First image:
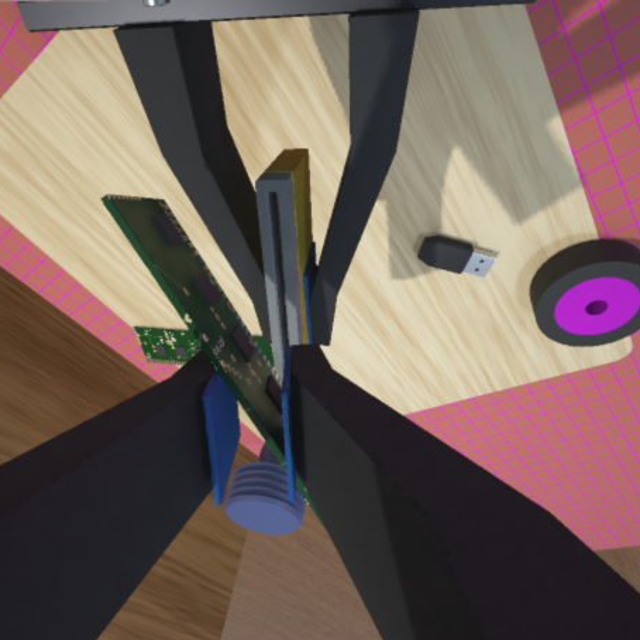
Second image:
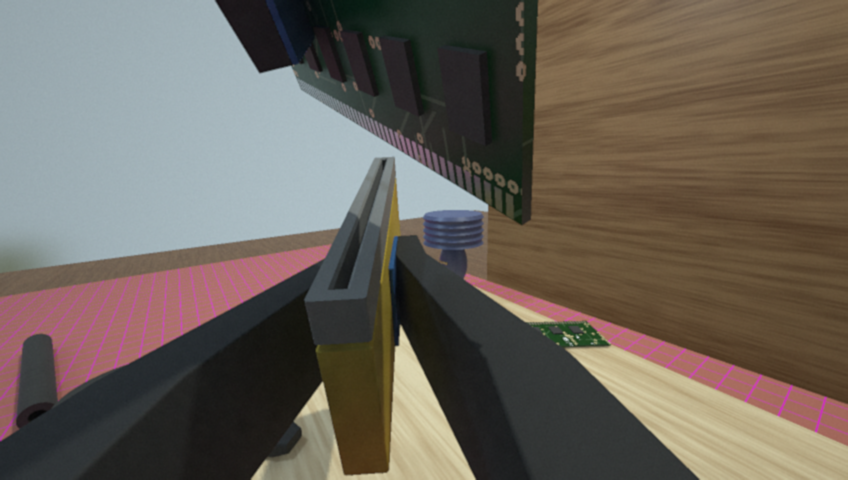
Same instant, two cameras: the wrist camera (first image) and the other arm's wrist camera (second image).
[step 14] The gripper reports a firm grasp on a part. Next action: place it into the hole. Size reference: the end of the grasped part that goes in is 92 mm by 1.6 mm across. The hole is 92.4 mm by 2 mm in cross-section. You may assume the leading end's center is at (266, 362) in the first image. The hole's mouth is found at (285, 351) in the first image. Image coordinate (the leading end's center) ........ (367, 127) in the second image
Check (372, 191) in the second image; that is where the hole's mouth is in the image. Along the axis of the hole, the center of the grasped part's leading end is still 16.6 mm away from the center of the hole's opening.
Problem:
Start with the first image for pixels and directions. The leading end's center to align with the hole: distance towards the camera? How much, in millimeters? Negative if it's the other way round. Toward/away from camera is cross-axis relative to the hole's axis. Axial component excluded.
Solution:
-6.9

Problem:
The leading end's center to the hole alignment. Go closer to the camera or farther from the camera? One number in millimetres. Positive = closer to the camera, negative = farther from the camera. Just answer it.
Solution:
-6.9
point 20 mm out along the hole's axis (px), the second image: (363, 109)
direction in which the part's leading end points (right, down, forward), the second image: [0.19, 0.72, 0.67]

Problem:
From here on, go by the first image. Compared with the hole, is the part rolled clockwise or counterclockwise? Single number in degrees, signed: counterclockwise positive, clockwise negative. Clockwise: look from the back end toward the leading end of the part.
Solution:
29

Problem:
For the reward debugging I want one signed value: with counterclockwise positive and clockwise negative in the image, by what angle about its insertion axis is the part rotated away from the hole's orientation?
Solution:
29°
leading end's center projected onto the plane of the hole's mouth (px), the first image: (279, 328)

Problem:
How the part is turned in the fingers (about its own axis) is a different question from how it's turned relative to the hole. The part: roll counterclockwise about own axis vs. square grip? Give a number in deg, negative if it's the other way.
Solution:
28

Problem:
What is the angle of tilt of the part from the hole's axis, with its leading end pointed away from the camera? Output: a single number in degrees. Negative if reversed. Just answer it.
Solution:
20
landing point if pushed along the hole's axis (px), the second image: (375, 200)

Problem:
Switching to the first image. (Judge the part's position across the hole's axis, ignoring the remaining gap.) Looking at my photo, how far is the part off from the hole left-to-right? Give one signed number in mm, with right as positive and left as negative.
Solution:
-4.0 mm

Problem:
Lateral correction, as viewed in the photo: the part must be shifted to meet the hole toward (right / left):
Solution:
Right
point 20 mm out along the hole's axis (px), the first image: (271, 395)
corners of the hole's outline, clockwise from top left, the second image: (381, 159), (386, 159), (349, 279), (334, 280)
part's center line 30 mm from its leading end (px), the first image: (255, 410)

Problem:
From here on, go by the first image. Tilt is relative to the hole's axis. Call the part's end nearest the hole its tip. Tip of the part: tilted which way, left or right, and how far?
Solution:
3° to the left

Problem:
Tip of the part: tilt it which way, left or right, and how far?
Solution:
3° to the right
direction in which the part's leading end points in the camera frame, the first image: [-0.02, -0.26, 0.97]
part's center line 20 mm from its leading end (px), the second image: (333, 22)

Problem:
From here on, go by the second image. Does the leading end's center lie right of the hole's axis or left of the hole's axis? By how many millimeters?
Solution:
right, 0.4 mm
